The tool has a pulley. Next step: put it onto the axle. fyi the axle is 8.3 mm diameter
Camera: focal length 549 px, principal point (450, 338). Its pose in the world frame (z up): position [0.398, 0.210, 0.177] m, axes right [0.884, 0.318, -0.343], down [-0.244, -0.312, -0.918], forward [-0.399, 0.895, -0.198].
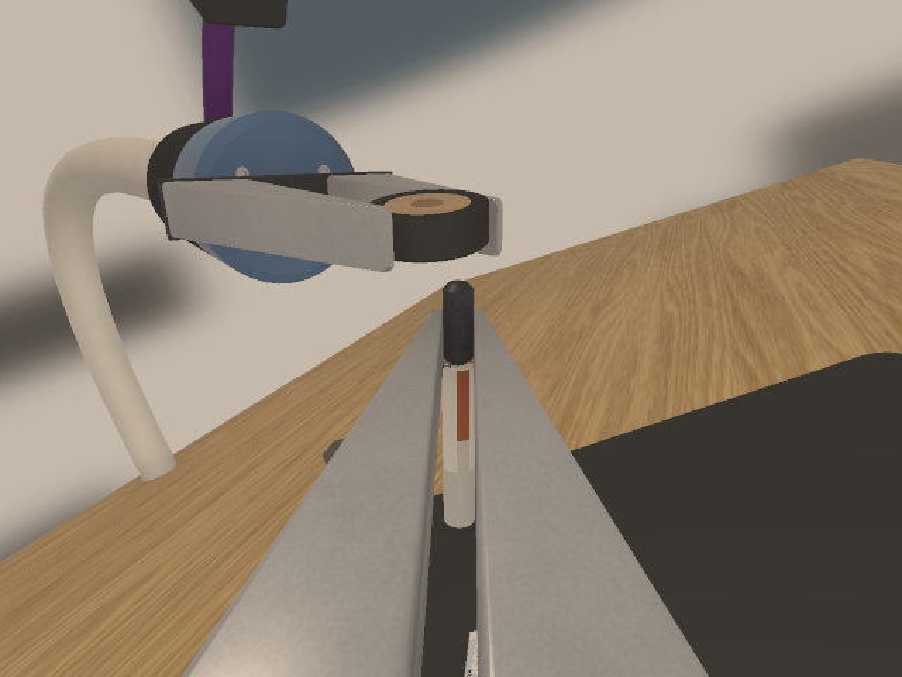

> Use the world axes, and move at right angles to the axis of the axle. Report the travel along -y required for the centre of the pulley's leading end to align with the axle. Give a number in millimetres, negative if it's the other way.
+3
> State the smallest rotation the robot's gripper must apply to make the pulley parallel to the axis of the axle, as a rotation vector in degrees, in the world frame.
[-8, -1, 3]
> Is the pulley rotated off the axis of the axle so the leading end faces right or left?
Right
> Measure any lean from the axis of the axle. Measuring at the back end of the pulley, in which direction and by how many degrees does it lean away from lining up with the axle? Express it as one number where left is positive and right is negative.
+2°
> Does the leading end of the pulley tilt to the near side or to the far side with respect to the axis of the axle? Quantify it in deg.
Far side, 8°
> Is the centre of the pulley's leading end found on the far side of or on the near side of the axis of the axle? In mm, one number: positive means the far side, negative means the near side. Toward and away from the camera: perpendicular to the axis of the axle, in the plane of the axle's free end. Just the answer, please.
+6
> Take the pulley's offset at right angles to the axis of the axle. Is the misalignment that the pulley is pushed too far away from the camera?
Yes
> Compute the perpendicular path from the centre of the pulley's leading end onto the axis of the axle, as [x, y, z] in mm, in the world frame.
[8.4, -3.5, -3.2]
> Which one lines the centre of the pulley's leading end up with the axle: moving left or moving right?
Right
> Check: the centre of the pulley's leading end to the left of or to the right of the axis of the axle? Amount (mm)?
Left, 7 mm
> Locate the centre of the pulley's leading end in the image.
(429, 243)
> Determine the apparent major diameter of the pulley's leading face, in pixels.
119 px
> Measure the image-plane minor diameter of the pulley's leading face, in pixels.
37 px
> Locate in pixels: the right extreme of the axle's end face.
(467, 282)
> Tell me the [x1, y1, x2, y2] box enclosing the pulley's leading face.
[370, 226, 489, 263]
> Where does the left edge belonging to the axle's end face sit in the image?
(448, 282)
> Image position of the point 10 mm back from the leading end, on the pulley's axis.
(427, 206)
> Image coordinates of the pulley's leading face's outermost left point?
(370, 246)
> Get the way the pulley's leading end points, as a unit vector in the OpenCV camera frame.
[0.05, 0.89, 0.46]
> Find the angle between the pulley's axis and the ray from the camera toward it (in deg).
72°
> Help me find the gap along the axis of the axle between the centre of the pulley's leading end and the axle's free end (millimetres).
9 mm
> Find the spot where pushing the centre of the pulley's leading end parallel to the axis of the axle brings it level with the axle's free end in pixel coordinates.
(430, 277)
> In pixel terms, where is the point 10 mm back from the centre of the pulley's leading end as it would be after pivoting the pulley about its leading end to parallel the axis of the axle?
(429, 205)
